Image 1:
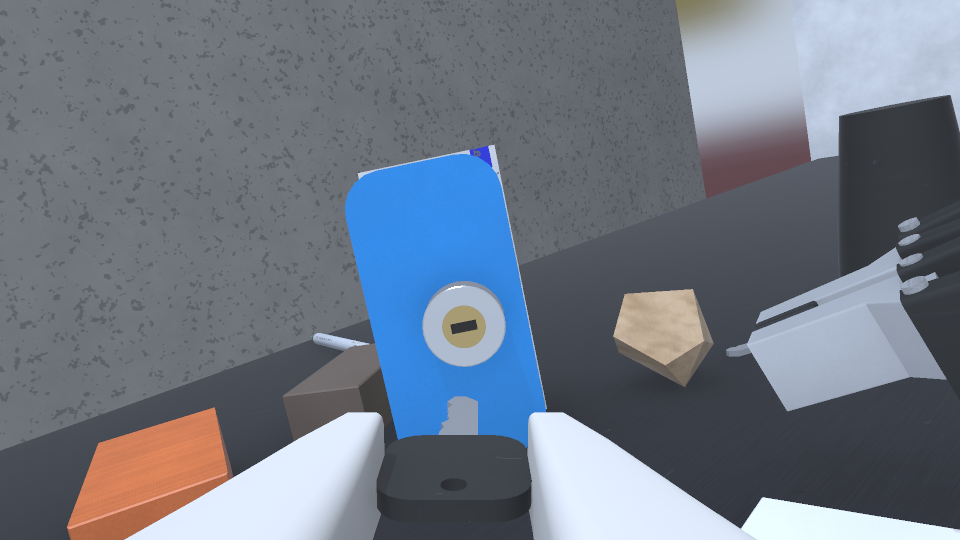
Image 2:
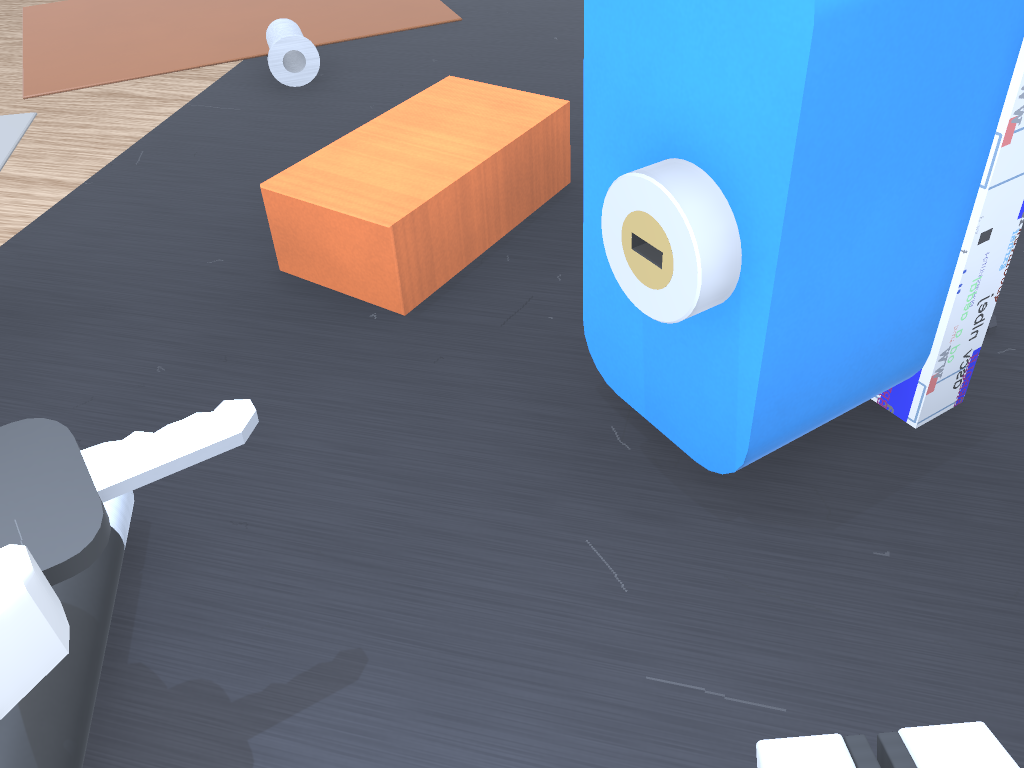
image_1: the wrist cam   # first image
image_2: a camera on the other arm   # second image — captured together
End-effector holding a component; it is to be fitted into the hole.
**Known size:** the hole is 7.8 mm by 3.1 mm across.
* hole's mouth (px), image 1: (464, 326)
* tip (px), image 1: (460, 402)
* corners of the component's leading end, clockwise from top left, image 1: (455, 396), (465, 396), (465, 407), (455, 407)
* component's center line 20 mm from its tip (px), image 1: (457, 441)
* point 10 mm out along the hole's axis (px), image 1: (463, 335)
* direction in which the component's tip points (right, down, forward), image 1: [0.00, -0.16, 0.99]
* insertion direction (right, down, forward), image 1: [0.00, -0.15, 0.99]
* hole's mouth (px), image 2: (646, 250)
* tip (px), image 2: (254, 410)
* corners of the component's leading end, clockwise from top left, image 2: (249, 398), (256, 409), (258, 421), (252, 410)
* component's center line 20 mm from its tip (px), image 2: (100, 472)
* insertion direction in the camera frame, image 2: [0.84, -0.37, 0.39]
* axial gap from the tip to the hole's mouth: 66.2 mm
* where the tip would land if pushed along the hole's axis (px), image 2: (650, 253)
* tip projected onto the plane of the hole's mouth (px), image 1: (466, 326)
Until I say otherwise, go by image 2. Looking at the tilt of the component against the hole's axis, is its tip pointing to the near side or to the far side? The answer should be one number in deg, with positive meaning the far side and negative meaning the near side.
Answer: 0
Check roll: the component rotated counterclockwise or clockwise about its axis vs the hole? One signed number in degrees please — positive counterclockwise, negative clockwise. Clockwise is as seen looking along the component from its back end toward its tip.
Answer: -12
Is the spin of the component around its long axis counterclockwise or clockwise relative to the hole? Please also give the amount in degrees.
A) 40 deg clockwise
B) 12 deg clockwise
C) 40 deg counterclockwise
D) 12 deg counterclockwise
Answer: B
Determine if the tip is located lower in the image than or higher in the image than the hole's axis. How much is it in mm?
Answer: 0.5 mm lower
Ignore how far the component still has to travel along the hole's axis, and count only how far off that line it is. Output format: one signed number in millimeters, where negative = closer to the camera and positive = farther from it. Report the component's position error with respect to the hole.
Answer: -0.6
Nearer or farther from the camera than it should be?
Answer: nearer
